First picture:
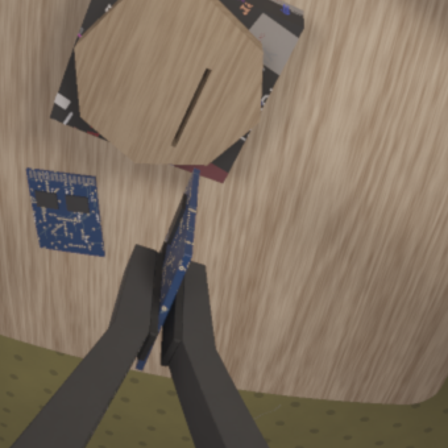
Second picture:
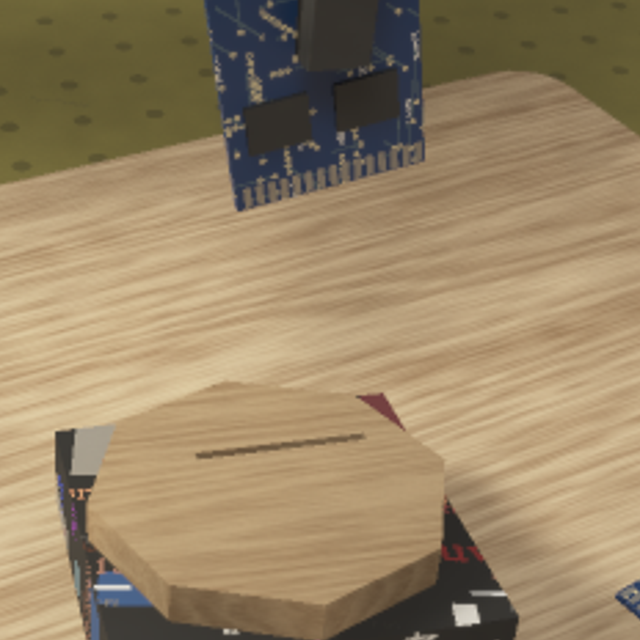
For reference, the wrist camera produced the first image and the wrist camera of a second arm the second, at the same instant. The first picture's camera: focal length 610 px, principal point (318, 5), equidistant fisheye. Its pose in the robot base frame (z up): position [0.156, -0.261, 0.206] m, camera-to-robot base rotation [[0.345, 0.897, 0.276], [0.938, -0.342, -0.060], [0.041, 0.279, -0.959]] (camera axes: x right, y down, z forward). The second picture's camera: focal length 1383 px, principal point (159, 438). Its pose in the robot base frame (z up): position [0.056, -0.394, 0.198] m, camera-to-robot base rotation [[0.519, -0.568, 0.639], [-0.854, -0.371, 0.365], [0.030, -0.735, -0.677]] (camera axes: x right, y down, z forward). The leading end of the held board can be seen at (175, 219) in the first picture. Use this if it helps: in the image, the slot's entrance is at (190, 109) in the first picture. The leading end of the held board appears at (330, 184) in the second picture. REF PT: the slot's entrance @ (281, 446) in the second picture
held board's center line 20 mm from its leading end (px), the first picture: (169, 259)
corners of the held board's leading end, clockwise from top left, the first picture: (194, 167), (200, 169), (159, 268), (153, 265)
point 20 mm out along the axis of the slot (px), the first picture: (187, 141)
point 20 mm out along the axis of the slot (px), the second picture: (288, 352)
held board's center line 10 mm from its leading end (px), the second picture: (324, 130)
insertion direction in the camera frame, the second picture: [-0.01, 0.81, 0.59]
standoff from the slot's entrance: 51 mm
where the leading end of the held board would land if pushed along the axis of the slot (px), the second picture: (307, 443)
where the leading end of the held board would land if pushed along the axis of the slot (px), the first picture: (184, 121)

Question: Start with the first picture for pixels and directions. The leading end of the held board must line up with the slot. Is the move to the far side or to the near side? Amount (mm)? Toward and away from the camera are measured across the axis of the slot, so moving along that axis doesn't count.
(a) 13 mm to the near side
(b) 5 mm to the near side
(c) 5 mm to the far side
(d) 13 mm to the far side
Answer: b

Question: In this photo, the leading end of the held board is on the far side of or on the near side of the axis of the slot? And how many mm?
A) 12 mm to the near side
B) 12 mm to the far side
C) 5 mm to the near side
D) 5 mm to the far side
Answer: D

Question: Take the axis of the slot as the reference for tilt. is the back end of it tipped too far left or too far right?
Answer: left

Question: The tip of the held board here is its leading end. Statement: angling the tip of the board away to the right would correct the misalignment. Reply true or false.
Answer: false

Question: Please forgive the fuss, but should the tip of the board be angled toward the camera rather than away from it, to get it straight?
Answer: Yes

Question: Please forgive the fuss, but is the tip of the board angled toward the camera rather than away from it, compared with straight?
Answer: No

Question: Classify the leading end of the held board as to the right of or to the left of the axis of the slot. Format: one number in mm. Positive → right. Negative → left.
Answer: -1

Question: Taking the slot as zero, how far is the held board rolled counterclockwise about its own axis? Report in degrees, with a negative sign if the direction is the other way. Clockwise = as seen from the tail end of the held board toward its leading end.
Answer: 1

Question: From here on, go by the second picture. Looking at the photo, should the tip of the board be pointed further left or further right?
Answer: It should be pointed further left.

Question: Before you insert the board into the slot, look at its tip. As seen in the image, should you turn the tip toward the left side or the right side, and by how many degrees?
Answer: The left side, 9 degrees
